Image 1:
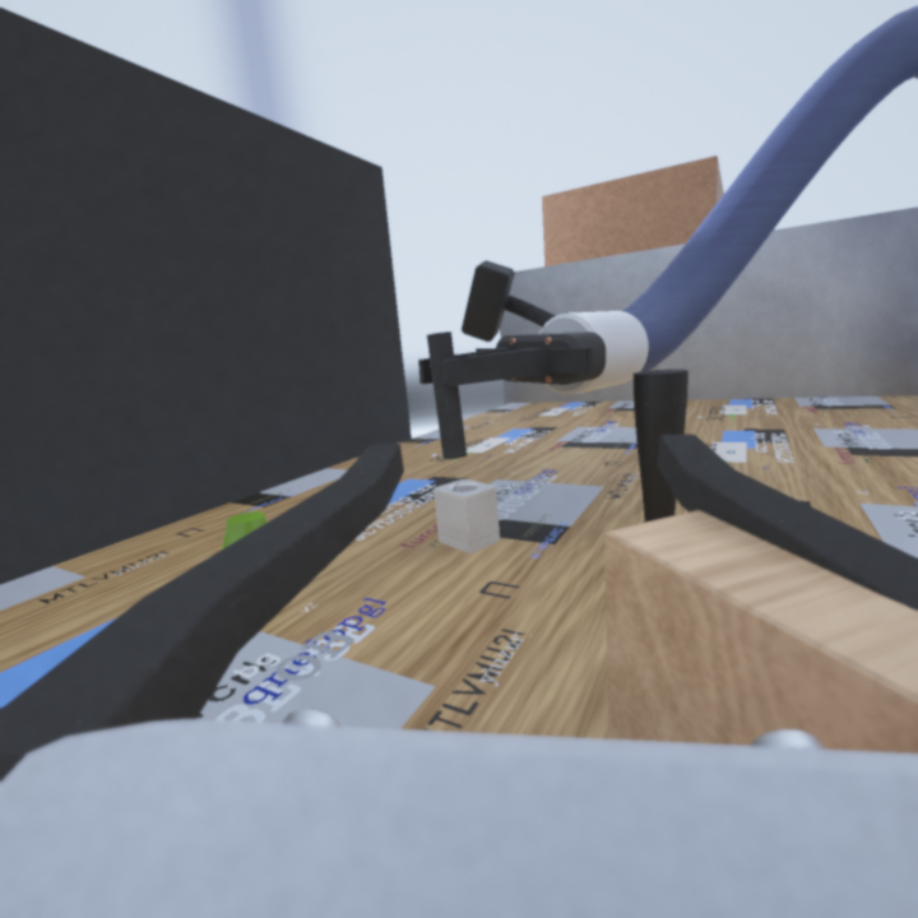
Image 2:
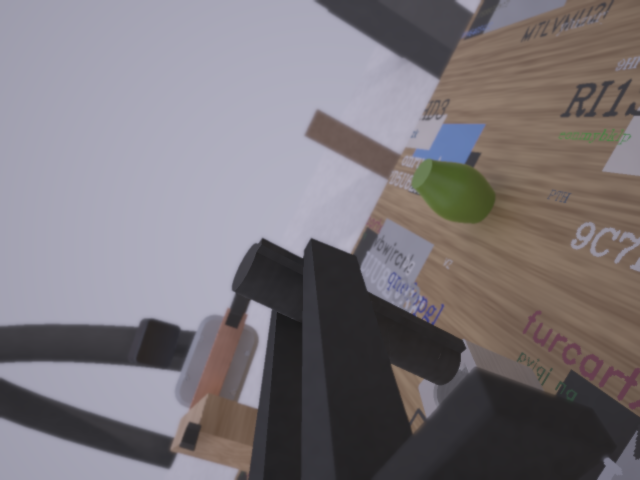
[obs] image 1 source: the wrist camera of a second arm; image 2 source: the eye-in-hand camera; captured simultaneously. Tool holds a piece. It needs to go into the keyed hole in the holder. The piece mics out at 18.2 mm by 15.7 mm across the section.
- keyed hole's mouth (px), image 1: (464, 487)
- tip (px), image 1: (455, 456)
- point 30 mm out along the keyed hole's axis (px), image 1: (460, 439)
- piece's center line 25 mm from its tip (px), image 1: (450, 418)
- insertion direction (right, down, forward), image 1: [0.08, 0.97, 0.23]
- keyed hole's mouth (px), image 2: (448, 387)
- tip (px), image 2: (444, 363)
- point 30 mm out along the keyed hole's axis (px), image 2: (383, 362)
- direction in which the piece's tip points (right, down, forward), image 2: [0.83, 0.44, 0.33]
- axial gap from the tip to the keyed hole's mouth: 16.1 mm
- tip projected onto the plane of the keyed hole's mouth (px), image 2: (480, 377)
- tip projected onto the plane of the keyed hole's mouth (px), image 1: (457, 481)

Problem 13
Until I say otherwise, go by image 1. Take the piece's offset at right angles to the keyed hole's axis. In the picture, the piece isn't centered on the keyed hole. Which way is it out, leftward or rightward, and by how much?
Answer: Leftward, 4.2 mm

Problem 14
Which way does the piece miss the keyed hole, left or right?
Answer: left

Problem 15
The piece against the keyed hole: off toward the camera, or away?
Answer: away

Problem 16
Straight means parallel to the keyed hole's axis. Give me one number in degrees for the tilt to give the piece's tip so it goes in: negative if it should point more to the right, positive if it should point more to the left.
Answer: +2°

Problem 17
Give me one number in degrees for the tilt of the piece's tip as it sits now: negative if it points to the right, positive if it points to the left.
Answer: -2°

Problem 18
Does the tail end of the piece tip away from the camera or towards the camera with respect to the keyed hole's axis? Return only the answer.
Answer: away
